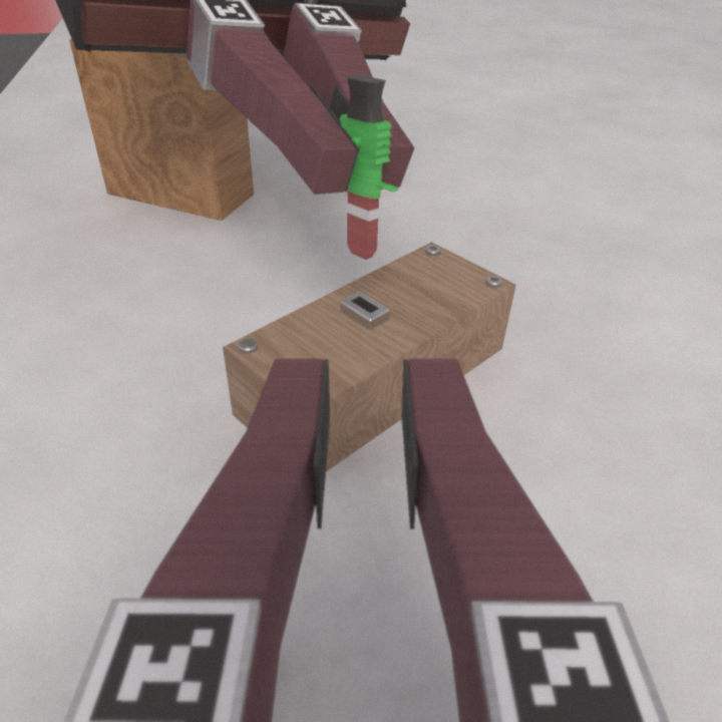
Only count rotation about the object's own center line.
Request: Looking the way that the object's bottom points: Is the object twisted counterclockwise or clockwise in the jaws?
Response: counterclockwise
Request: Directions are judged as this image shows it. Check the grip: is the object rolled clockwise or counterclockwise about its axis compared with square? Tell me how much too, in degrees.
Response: 13° counterclockwise
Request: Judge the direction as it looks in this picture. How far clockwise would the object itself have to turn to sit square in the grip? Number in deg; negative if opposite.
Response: 13
